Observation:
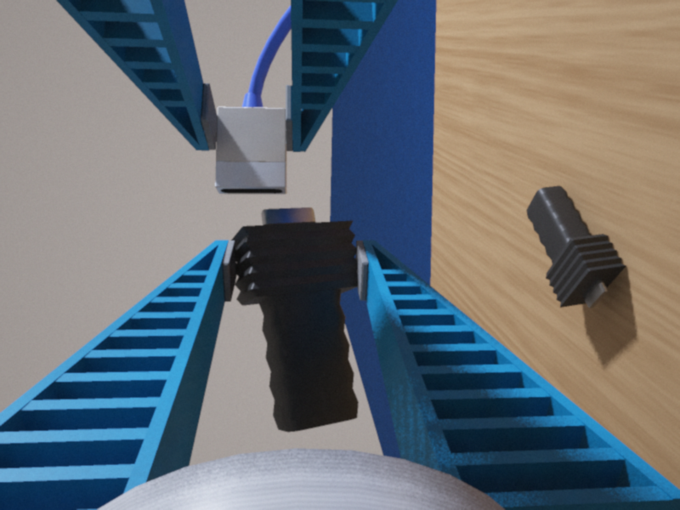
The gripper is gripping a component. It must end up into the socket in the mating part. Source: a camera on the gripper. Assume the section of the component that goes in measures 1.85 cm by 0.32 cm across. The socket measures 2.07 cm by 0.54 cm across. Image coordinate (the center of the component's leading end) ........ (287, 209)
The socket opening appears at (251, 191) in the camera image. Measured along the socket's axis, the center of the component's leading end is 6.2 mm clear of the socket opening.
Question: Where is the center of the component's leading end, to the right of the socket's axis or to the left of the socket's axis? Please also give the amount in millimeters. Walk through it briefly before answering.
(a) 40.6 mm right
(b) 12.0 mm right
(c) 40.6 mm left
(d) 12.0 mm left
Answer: Tip at (287, 209), socket at (251, 191)
Gap along the axis ≈ 6.2 mm
Pushed straight in, it lands at (287, 191)
Its miss has a component of 35.8 px to the right
Scale that way ≈ 2.99 px/mm
Offset = 35.8 / 2.99 = 12.0 mm
Answer: b
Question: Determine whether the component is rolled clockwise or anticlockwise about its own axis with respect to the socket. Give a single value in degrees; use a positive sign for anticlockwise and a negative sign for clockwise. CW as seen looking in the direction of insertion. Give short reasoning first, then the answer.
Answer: Across its tip, its midline runs from (262, 210) to (311, 208)
Matched to the socket, that would run from (262, 212) to (312, 206)
So it's rolled about 18° clockwise
Answer: -18
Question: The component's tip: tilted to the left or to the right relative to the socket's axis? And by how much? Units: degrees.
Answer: 8° left
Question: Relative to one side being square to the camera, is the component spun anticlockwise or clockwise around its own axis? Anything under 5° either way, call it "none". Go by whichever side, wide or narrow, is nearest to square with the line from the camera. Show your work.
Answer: Across its tip, its midline runs from (262, 210) to (311, 208)
Square to the camera, that would run from (262, 212) to (313, 206)
So it's rolled about 19° clockwise
Answer: Clockwise
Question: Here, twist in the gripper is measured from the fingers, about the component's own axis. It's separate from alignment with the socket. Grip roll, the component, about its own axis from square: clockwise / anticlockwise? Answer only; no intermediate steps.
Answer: Clockwise
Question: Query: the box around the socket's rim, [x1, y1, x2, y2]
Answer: [220, 188, 282, 193]
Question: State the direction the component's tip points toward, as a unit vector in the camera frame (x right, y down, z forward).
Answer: [-0.15, -0.97, 0.17]
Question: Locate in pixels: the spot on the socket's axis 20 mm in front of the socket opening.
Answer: (251, 249)
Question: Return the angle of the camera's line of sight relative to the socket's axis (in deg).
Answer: 73
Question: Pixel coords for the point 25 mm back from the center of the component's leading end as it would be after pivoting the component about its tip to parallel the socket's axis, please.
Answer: (287, 283)
